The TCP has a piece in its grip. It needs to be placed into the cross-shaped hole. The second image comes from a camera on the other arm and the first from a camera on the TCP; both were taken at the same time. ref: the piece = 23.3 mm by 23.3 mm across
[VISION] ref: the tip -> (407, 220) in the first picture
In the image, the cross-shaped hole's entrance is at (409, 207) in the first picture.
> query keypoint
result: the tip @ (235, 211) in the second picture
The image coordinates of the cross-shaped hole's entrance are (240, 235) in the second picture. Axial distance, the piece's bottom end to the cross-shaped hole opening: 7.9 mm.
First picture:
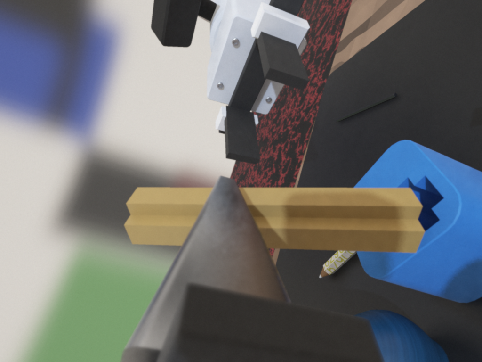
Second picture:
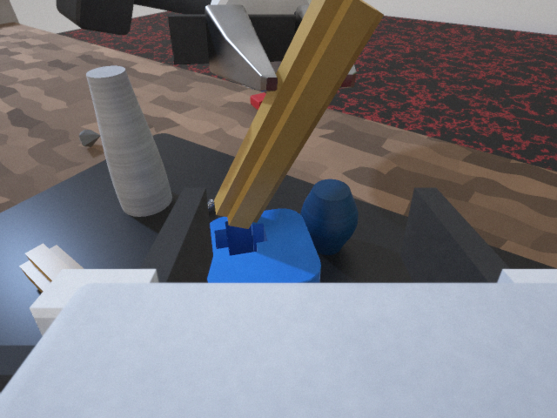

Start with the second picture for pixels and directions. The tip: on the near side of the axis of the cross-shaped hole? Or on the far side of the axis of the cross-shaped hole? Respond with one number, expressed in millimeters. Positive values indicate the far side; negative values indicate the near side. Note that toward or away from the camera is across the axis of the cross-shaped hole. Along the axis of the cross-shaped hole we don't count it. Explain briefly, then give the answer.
The second picture: tip at (235, 211), cross-shaped hole at (240, 235)
The first picture: tip at (407, 220), cross-shaped hole at (409, 207)
Let g be the gap along the axis, d the offset away from the second picture's camera, and s the offset to the right in the second picture
s ≈ -1.1 mm
In the second picture it looks 13.1 mm out along the axis: 0.73 g + 0.68 d = 13.1
In the first picture it looks -1.1 mm out along the axis: 0.72 g - 0.6 d + 0.36 s = -1.1
Solving: g = 8.0 mm, d = 10.7 mm
So: +10.7

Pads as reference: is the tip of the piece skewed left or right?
left

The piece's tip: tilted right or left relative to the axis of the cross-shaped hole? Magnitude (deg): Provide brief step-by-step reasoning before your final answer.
Tip at (235, 211)
50 mm back along its center line: (277, 135)
If it were straight, that would be at (224, 125)
The difference has a component of 51.1 px right
At about 2.2 px/mm, that's 51.1 / 2.2 = 23.2 mm
Its tail end leans asin(23.2 / 50) = 28° that way, so its tip points left
So: 28° left
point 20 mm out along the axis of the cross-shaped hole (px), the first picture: (371, 193)
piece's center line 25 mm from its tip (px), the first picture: (341, 219)
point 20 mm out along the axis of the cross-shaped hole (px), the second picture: (237, 206)
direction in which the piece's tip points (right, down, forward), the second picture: [-0.45, 0.70, 0.55]
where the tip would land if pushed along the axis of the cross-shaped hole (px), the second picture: (237, 222)
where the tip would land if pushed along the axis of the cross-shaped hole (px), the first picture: (423, 225)

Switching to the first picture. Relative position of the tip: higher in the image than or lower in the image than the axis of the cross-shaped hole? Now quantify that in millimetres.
4.9 mm lower
